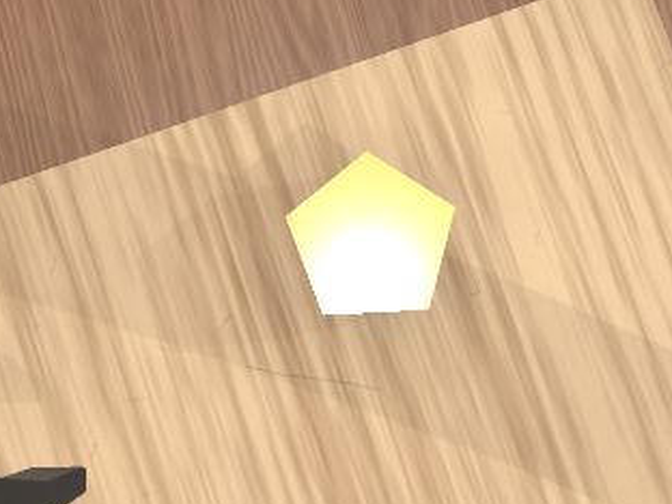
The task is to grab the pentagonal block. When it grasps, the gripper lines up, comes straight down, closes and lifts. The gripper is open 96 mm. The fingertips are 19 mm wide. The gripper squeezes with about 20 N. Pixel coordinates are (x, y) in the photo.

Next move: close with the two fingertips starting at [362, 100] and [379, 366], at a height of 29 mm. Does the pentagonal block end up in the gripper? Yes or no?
Yes
